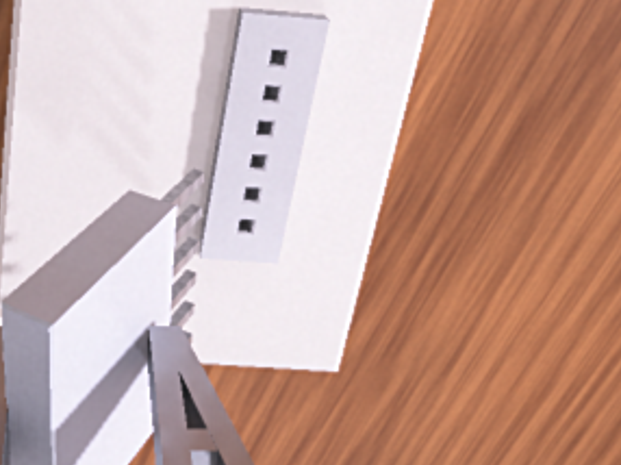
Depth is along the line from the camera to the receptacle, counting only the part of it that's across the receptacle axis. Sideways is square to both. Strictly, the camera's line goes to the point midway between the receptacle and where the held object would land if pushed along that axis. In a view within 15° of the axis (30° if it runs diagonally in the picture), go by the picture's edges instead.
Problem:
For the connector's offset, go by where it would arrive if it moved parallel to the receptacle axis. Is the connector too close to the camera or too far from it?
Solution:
Too far

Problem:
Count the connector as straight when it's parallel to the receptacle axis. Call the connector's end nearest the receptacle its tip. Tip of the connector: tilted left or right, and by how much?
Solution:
Right by 33°

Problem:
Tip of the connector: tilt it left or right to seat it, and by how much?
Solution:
Left by 33°

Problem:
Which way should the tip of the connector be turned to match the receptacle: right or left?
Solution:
Left

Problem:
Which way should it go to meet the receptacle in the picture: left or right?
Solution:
Right

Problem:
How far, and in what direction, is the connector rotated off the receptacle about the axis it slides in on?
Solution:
4 degrees counterclockwise
